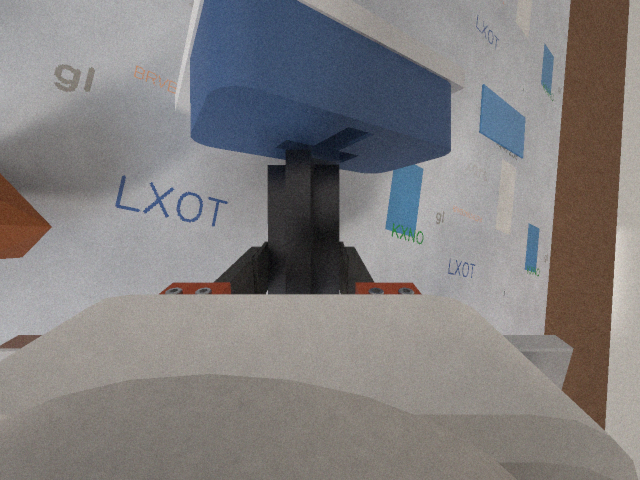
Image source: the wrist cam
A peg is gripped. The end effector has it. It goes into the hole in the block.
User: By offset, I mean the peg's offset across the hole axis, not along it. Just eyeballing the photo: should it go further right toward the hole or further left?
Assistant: It should go further right.

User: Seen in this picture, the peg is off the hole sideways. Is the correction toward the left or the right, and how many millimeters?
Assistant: Toward the right, 13.1 mm

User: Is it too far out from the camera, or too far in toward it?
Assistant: Too far out from the camera, 15.3 mm.
